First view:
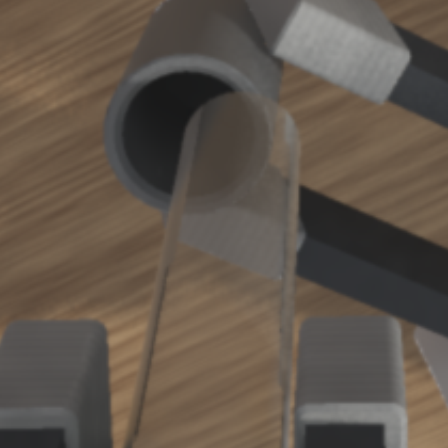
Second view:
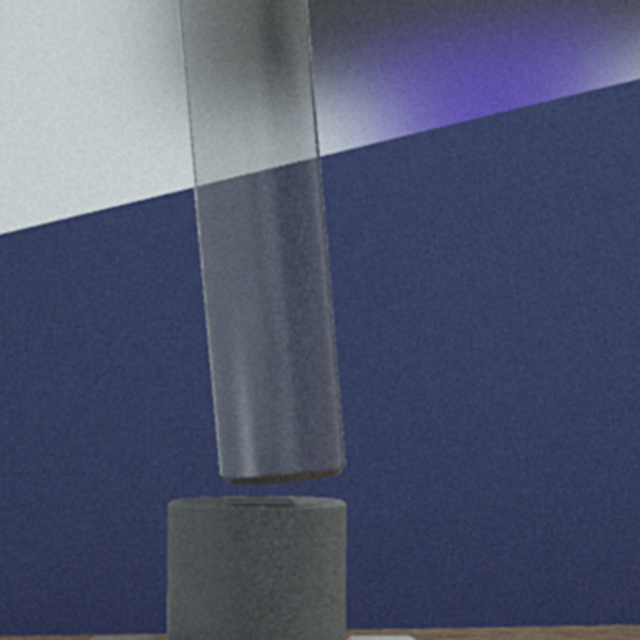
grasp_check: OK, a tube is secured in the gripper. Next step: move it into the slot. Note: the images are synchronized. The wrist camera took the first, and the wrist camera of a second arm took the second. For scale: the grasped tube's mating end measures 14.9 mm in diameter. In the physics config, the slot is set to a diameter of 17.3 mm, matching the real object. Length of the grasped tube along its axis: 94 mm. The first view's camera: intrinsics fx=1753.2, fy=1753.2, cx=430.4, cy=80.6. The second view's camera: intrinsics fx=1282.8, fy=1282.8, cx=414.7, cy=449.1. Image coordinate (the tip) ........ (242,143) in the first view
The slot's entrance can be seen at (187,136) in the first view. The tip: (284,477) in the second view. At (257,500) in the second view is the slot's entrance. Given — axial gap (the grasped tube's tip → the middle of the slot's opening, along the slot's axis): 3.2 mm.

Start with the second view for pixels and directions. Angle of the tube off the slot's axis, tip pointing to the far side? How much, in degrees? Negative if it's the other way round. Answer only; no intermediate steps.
3
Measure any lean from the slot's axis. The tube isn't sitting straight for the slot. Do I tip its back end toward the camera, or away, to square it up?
Away
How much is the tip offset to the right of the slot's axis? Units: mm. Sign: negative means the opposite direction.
3.2
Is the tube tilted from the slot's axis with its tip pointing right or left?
right
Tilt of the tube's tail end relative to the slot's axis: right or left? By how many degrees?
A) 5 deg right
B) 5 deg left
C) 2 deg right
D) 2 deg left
B
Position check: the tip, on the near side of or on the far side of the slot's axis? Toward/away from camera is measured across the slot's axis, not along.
near side
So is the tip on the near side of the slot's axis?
yes
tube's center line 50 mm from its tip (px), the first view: (219,335)
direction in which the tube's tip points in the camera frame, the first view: [-0.05, -0.36, 0.93]
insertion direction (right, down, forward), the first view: [-0.05, -0.26, 0.96]
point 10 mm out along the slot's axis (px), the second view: (258,420)
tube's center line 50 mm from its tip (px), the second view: (247,51)
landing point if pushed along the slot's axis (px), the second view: (283,504)
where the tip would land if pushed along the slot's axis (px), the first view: (243,135)
